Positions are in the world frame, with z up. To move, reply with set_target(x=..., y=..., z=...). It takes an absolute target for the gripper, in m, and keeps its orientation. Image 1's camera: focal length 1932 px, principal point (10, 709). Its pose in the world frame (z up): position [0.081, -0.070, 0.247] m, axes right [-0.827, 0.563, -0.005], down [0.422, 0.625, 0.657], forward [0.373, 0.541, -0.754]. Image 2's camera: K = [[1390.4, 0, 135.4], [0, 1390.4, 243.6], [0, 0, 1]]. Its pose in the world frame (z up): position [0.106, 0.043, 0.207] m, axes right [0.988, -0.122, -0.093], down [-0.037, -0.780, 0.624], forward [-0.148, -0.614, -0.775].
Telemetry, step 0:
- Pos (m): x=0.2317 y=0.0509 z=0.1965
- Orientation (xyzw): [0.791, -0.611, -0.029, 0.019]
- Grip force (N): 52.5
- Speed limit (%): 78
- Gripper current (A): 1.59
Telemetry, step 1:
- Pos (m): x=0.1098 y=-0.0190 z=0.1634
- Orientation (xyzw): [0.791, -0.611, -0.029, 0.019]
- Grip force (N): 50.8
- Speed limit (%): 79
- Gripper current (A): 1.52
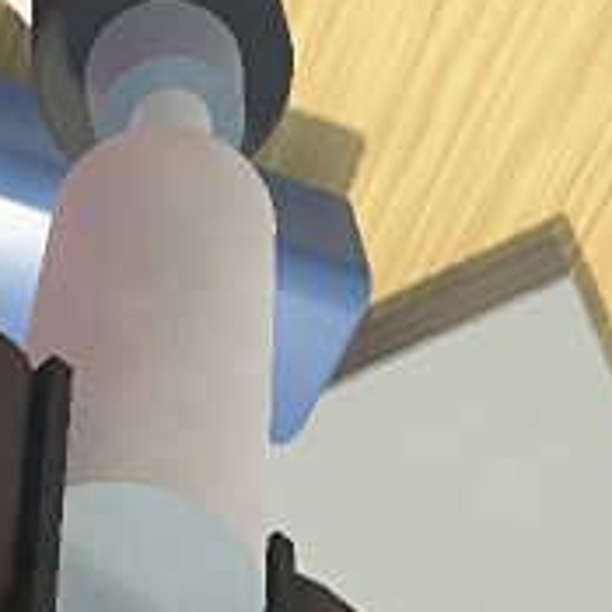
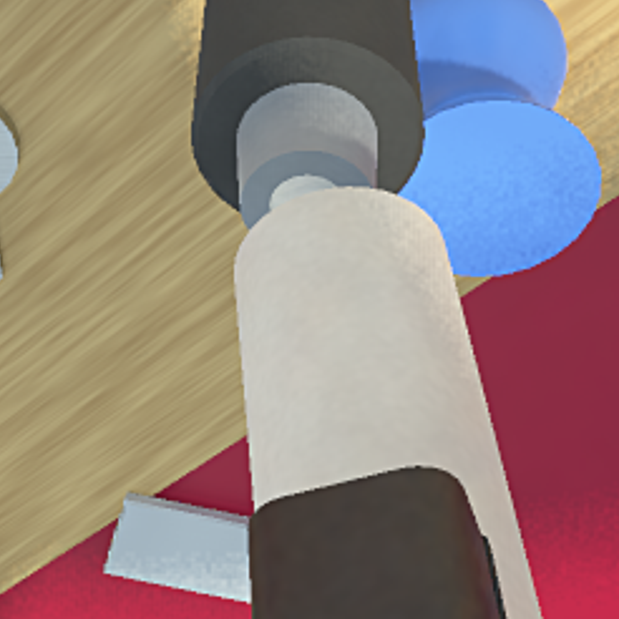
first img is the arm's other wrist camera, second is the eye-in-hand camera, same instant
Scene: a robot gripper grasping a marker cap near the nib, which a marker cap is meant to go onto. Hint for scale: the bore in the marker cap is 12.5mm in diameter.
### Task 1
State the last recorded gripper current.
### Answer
1.52 A
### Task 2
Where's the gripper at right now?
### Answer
x=0.1098 y=-0.0190 z=0.1634
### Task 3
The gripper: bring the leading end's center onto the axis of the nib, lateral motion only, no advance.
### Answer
set_target(x=0.1076, y=-0.0207, z=0.1634)
